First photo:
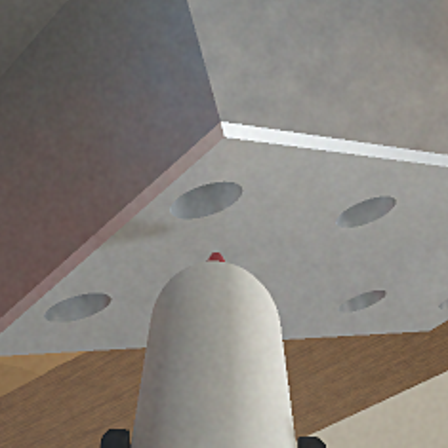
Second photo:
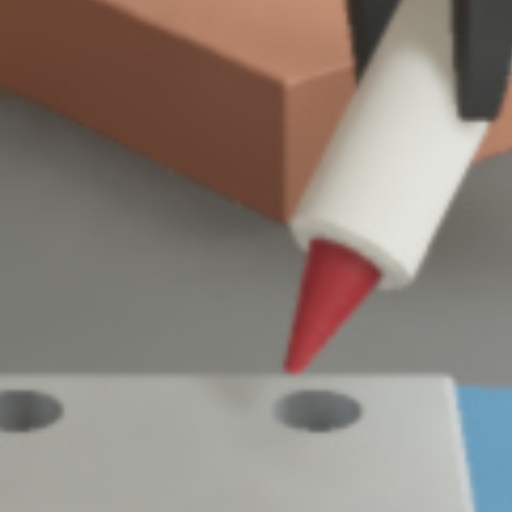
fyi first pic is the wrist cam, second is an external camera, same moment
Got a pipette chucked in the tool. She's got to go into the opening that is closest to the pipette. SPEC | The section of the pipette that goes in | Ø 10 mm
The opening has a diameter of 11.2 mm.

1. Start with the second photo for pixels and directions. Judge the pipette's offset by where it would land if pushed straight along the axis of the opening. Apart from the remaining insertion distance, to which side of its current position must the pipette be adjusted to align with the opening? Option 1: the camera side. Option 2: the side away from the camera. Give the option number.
2
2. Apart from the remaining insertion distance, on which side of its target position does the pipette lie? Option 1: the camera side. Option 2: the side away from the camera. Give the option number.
1
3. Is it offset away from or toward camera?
Toward
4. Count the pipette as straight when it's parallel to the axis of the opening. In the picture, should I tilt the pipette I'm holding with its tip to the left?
No
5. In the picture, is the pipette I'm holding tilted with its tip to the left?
Yes
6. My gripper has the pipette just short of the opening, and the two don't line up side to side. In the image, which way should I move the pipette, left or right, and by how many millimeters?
Right, 3.3 mm
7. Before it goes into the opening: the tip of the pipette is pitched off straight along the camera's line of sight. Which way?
Toward the lens
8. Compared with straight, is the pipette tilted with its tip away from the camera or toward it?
It's tilted with its tip toward the camera.
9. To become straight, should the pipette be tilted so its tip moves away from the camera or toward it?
It should be tilted so its tip moves away from the camera.
